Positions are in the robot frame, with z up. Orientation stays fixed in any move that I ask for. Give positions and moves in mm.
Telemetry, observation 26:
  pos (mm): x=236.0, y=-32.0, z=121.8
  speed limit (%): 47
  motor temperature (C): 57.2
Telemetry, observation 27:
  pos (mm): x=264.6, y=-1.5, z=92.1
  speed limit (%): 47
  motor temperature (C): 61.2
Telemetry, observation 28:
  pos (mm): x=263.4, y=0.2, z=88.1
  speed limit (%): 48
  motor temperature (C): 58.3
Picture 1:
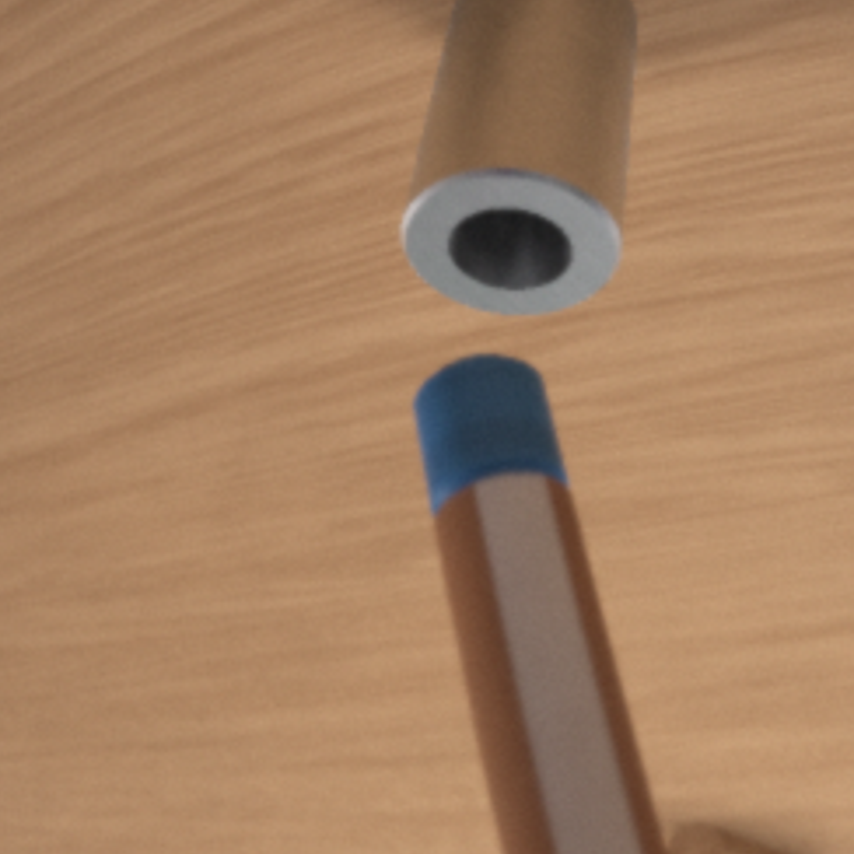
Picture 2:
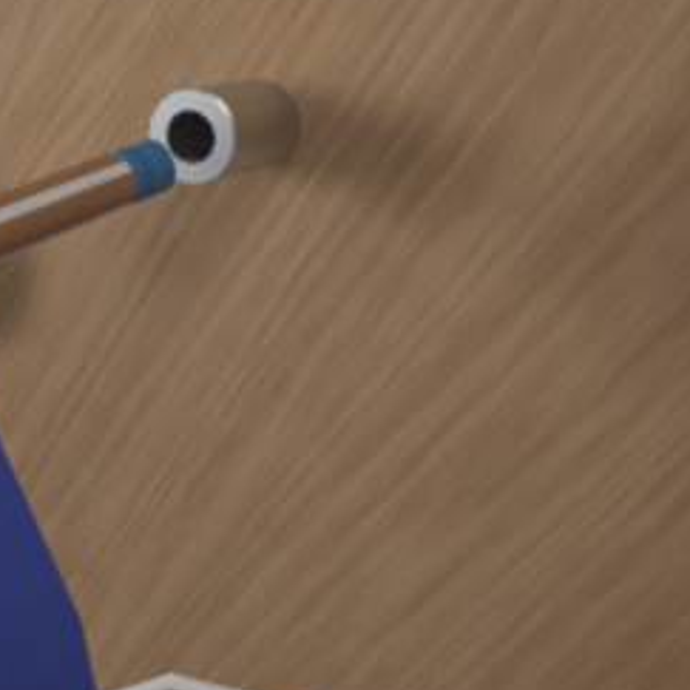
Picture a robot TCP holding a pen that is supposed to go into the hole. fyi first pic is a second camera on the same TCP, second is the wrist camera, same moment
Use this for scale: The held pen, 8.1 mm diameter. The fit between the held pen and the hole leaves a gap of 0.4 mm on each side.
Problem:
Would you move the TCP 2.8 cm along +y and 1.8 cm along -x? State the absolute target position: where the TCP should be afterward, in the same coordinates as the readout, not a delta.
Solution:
x=245.4, y=28.2, z=88.1

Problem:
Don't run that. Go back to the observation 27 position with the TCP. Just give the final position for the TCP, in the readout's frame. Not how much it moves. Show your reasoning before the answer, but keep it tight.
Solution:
Now at x=263.4, y=0.2, z=88.1
Move by x=1.2, y=-1.7, z=4.0
x: 263.4 + 1.2 = 264.6
y: 0.2 - 1.7 = -1.5
z: 88.1 + 4.0 = 92.1
=> x=264.6, y=-1.5, z=92.1

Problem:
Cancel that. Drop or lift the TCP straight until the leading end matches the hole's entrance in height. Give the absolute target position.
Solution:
x=263.4, y=0.2, z=74.3

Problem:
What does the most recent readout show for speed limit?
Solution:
48%
